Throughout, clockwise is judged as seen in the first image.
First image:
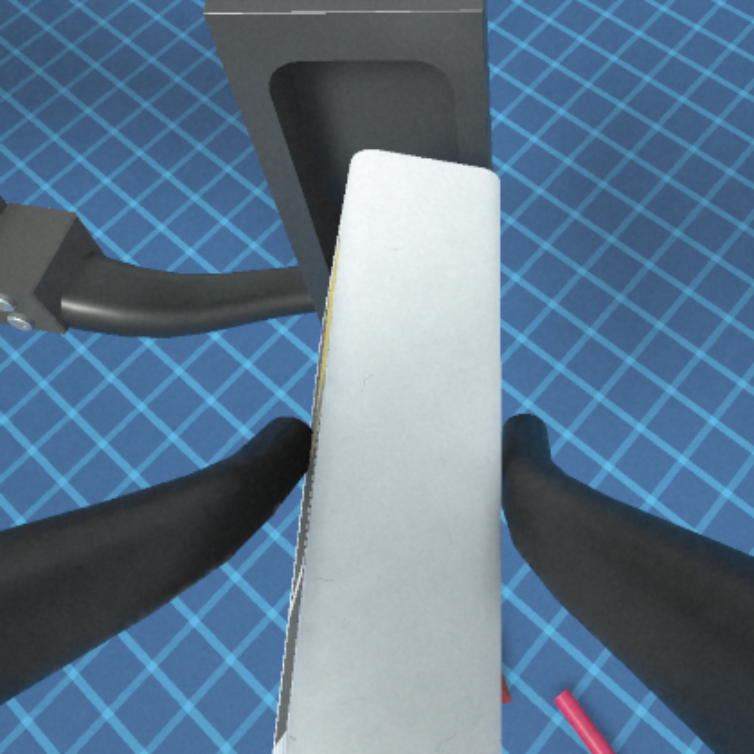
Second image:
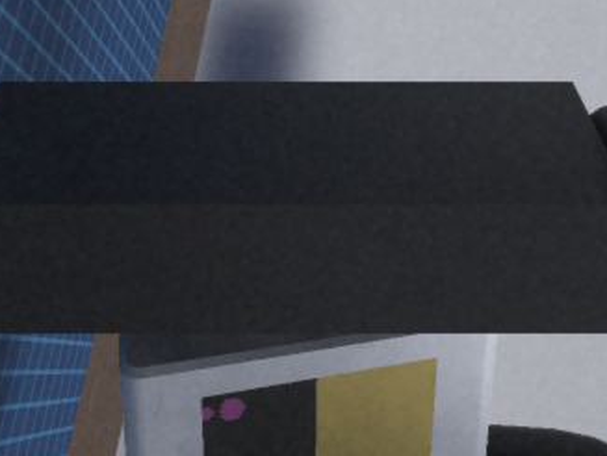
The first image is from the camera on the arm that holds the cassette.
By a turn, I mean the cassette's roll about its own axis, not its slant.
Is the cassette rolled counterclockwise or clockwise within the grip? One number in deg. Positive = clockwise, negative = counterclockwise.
16
